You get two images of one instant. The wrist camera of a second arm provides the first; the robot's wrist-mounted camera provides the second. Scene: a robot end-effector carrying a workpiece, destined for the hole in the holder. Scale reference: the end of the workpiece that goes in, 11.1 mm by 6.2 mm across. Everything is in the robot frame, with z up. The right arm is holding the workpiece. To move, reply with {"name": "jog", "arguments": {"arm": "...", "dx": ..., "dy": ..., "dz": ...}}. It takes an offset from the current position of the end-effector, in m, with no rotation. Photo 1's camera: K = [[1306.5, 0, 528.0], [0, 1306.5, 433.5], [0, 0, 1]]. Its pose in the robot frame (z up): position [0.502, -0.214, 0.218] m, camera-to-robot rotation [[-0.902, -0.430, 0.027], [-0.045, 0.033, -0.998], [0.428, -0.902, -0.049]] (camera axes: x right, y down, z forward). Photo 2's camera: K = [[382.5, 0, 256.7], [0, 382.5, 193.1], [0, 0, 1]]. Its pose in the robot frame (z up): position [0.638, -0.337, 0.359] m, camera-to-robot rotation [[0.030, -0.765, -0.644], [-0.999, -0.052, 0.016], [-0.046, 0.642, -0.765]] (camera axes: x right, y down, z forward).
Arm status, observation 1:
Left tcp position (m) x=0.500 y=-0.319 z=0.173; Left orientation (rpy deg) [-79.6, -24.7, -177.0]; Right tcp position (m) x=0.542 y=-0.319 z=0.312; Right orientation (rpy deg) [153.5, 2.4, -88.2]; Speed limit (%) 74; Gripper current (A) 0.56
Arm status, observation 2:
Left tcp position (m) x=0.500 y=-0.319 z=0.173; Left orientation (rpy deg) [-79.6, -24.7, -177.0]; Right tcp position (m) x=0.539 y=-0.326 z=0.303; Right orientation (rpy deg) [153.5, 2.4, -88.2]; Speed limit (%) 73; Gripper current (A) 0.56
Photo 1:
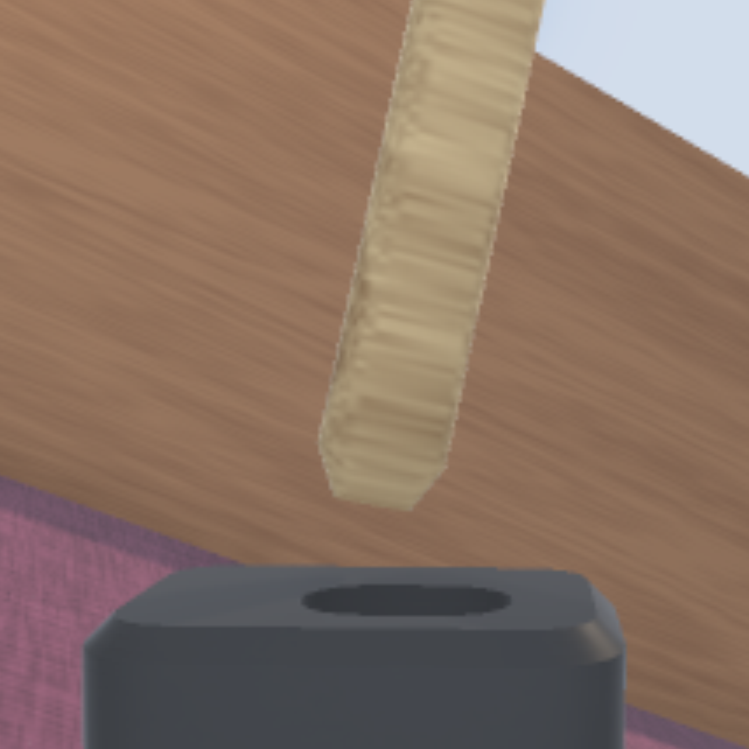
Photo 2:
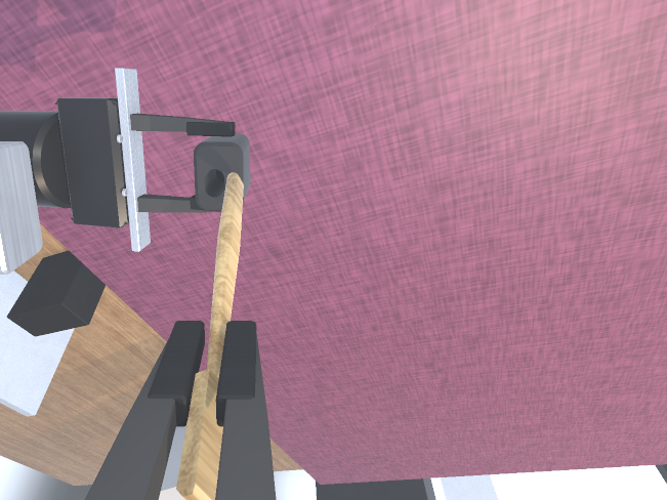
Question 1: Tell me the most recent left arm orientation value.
[-79.6, -24.7, -177.0]

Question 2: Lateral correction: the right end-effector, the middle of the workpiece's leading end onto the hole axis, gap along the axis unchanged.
{"name": "jog", "arguments": {"arm": "right", "dx": -0.004, "dy": 0.012, "dz": 0.001}}

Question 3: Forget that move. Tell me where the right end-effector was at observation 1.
x=0.542 y=-0.319 z=0.312

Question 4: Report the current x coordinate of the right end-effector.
0.539

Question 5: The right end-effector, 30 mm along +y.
{"name": "jog", "arguments": {"arm": "right", "dx": 0.000, "dy": 0.030, "dz": 0.000}}
